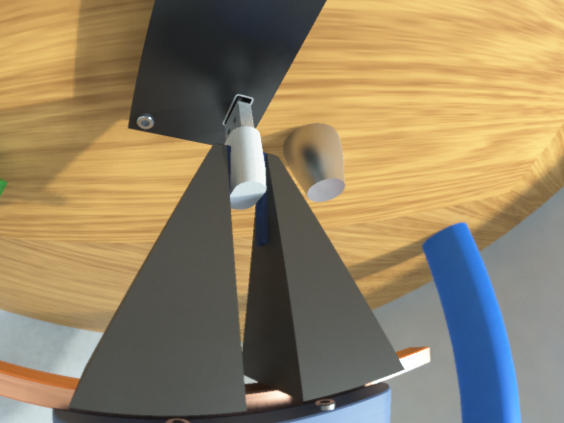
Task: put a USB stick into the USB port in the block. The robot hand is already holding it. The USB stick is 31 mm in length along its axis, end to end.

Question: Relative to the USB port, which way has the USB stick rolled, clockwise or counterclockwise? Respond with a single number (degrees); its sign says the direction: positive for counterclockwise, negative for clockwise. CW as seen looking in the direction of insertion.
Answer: 0
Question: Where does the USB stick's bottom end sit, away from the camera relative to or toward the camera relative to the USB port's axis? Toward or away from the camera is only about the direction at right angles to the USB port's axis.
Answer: away
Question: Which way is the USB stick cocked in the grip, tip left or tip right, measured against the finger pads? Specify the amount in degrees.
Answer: 0°
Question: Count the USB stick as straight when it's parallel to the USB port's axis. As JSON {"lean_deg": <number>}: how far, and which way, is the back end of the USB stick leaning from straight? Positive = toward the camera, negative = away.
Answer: {"lean_deg": -3}
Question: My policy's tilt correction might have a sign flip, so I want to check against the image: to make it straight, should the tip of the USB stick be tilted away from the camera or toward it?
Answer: The tip should be tilted away from the camera.
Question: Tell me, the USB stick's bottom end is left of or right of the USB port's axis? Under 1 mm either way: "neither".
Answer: neither
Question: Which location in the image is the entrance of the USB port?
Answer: (237, 111)
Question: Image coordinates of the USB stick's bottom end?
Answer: (237, 115)
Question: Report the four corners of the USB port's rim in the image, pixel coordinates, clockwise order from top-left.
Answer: (237, 95), (252, 98), (238, 127), (223, 124)
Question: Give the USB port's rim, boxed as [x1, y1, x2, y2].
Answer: [223, 95, 252, 127]
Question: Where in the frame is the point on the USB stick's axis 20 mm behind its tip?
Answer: (242, 164)
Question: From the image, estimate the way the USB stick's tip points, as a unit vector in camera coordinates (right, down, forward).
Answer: [-0.07, -0.75, 0.66]
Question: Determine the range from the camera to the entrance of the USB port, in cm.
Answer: 10.0 cm
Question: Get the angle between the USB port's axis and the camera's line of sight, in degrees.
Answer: 40
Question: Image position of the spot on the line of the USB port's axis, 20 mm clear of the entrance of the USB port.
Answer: (244, 158)
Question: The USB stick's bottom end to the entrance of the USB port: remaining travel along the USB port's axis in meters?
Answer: 0.0004 m
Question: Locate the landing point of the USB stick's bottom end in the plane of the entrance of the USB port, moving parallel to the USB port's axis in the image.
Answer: (237, 114)
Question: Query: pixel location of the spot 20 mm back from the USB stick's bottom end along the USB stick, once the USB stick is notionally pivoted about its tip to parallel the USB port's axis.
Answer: (243, 161)
